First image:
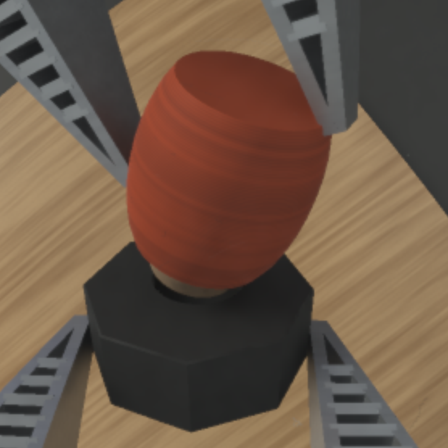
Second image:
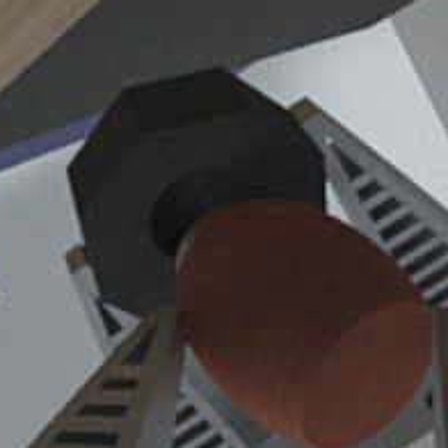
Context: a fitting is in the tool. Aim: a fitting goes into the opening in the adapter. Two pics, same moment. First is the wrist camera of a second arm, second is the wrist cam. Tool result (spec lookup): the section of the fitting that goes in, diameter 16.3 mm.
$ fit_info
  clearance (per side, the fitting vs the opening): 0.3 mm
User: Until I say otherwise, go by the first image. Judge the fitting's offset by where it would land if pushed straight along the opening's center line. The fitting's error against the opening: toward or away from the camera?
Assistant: Toward
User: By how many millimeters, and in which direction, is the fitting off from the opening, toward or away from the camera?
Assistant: 3.5 mm toward the camera
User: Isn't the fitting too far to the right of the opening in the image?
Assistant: No
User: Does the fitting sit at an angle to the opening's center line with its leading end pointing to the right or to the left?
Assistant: Left
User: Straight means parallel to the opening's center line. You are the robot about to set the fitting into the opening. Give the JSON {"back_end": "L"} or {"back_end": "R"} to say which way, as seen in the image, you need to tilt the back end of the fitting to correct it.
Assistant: {"back_end": "L"}
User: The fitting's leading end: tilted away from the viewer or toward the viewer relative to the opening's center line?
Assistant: Away
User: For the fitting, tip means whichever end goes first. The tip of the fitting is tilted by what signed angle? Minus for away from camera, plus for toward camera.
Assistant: -9°
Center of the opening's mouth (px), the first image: x=199, y=276
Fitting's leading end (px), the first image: x=192, y=266
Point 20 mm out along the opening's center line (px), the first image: x=197, y=178
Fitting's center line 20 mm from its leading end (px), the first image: x=223, y=174
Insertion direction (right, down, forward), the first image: [-0.05, 0.77, 0.63]
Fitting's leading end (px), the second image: x=218, y=250
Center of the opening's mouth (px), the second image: x=204, y=217
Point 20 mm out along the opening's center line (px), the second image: x=242, y=293
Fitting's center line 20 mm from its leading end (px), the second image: x=297, y=316
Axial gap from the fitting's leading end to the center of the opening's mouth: 4.5 mm
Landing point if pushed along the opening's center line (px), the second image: x=210, y=234
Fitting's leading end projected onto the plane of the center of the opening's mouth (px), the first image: x=193, y=287
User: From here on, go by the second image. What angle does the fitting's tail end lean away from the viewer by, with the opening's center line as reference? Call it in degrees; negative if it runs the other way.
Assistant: 5
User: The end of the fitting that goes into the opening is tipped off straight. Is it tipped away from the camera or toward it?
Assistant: toward
